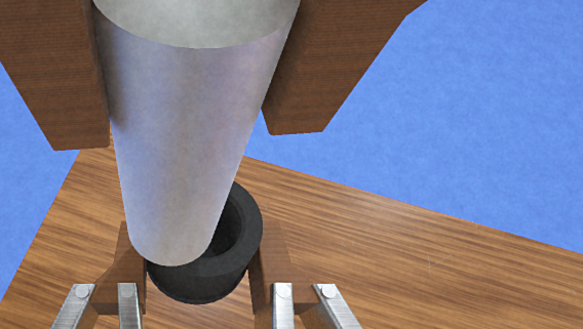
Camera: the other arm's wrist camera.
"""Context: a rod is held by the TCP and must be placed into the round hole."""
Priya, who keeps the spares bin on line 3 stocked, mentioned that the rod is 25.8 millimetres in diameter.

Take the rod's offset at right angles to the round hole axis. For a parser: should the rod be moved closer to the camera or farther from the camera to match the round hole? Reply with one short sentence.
It should be moved farther from the camera.
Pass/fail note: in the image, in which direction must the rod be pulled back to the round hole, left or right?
Right
